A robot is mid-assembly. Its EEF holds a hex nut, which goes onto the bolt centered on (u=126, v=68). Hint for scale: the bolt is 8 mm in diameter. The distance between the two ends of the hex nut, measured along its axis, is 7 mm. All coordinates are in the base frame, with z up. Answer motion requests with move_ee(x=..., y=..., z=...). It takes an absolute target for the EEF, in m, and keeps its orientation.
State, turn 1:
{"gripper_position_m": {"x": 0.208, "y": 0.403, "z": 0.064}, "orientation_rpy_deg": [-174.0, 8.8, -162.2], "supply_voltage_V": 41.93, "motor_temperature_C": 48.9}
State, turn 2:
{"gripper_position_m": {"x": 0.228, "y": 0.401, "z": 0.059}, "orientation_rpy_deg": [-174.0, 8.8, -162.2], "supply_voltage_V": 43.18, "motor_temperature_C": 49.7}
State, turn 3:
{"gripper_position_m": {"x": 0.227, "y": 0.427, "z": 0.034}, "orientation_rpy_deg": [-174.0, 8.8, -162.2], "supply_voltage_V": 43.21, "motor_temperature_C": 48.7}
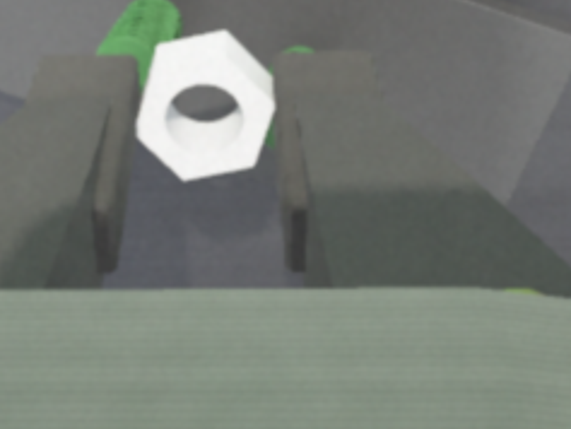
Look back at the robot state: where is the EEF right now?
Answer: {"x": 0.227, "y": 0.427, "z": 0.034}
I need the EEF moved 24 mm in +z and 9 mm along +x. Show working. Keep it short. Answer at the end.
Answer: Now at {"x": 0.227, "y": 0.427, "z": 0.034}
Move by {"x": 0.009, "y": 0.000, "z": 0.024}
x: 0.227 + 0.009 = 0.236
y: 0.427 + 0.000 = 0.427
z: 0.034 + 0.024 = 0.058
Answer: move_ee(x=0.236, y=0.427, z=0.058)
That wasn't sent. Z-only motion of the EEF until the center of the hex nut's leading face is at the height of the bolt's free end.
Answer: move_ee(x=0.227, y=0.427, z=0.029)
